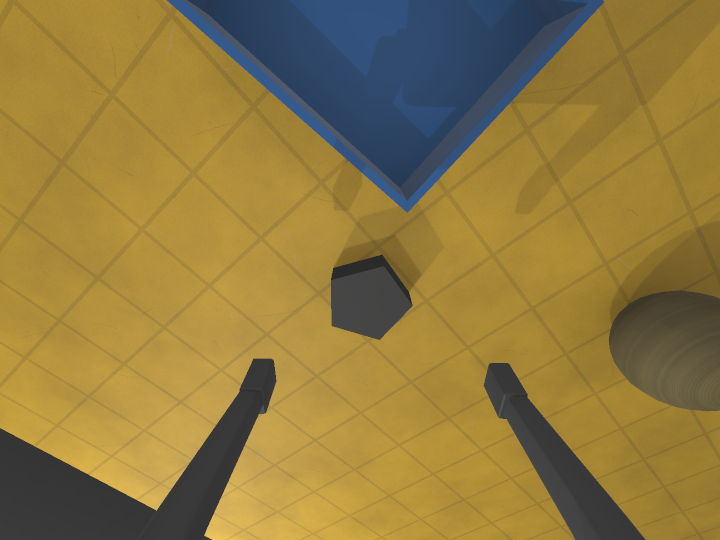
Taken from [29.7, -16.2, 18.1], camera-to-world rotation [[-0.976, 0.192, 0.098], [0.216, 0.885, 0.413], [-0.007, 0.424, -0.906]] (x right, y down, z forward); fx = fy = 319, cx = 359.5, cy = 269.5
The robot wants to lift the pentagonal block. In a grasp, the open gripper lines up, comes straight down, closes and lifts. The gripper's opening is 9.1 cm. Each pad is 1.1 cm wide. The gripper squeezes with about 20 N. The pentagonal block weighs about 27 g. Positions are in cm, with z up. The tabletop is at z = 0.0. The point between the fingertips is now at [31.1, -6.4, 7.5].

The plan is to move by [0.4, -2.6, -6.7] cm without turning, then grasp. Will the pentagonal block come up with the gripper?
No.

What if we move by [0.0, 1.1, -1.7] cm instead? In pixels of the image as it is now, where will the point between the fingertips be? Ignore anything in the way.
[383, 364]

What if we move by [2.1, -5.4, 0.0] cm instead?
[298, 272]
